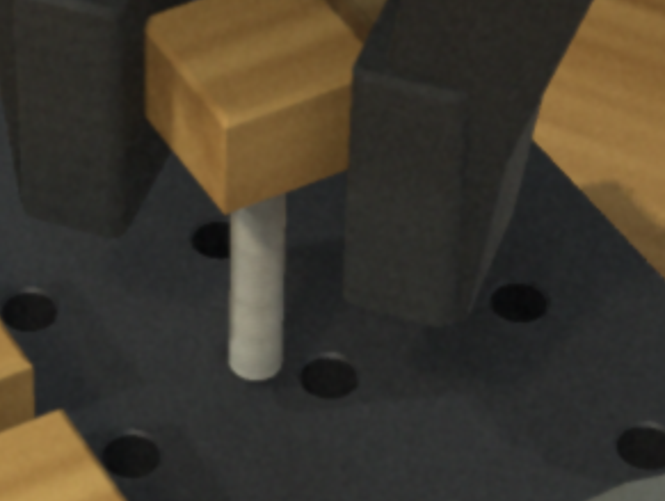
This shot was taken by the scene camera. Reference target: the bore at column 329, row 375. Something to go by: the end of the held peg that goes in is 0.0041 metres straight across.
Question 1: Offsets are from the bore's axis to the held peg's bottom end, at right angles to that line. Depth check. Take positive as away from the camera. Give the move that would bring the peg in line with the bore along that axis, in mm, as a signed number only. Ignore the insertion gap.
+2.9
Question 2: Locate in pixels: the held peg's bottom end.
(255, 360)
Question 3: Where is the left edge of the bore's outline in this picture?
(300, 374)
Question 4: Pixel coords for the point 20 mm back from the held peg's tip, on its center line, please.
(258, 174)
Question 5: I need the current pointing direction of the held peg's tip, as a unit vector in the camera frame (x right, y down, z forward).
[0.05, 0.78, 0.62]
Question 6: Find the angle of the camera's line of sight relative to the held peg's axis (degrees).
44
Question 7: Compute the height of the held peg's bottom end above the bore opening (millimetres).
4.3
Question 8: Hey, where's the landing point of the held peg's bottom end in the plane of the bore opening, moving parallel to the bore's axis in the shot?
(254, 399)
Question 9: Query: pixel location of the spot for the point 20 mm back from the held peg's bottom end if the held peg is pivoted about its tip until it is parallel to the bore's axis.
(258, 174)
